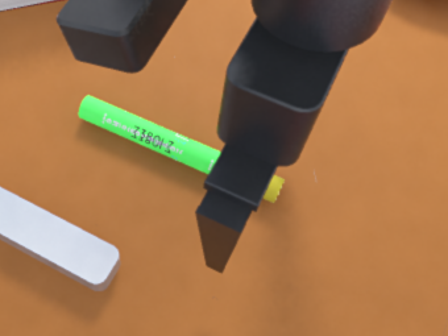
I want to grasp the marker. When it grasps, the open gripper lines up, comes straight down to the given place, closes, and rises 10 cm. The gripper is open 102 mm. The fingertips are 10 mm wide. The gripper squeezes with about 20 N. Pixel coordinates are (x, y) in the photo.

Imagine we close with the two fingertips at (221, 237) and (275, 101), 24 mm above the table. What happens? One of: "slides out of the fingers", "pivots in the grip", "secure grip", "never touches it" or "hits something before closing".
never touches it
